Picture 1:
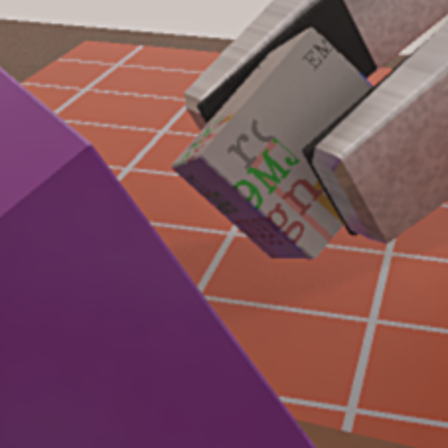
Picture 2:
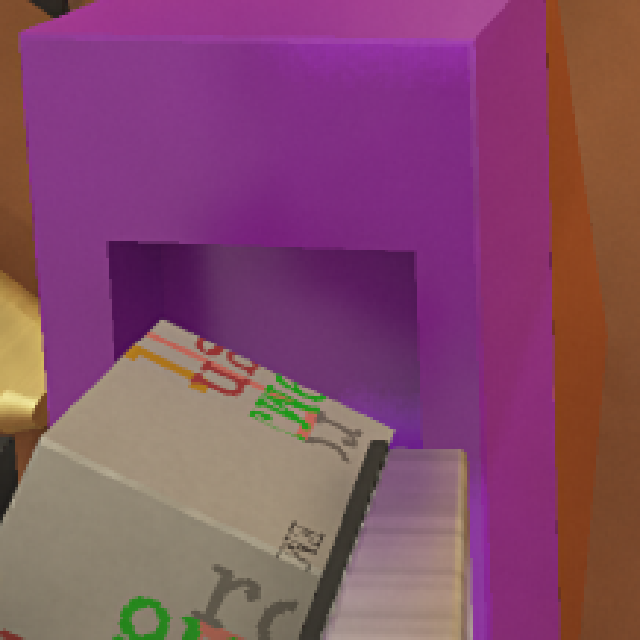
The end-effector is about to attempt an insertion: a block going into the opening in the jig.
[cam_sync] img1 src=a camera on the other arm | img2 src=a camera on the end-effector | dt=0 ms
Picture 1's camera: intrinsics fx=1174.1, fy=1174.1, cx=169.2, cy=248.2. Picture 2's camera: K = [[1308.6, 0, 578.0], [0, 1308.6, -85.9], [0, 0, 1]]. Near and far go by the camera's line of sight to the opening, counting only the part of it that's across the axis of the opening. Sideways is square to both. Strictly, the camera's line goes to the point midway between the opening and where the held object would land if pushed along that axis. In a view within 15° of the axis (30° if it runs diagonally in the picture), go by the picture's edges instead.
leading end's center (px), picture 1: (237, 211)
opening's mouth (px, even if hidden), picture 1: (167, 273)
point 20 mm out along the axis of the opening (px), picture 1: (285, 174)
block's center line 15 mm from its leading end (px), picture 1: (311, 126)
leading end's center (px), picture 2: (225, 488)
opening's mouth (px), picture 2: (266, 396)
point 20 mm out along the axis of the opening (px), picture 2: (160, 541)
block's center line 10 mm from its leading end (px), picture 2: (182, 556)
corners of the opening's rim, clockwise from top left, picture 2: (106, 240), (415, 251), (426, 553), (127, 533)
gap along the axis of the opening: 12.4 mm
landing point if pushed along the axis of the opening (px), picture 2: (283, 404)
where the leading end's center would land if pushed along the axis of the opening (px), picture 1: (164, 272)
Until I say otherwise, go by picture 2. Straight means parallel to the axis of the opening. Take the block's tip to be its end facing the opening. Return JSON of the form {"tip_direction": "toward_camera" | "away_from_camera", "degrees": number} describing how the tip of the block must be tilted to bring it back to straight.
{"tip_direction": "toward_camera", "degrees": 9.6}
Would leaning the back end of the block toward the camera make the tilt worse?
Yes
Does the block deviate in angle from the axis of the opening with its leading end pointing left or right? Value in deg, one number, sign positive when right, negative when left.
-1.5
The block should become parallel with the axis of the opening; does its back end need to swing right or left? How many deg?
1.5 degrees left
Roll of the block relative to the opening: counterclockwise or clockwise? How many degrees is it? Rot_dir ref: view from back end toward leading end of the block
25.7 degrees clockwise
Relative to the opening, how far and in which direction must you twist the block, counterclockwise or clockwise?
Twist it 25.7° counterclockwise.
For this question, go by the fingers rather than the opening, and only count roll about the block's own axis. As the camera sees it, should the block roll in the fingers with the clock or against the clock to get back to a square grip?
against the clock
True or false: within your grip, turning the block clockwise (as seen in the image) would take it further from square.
True
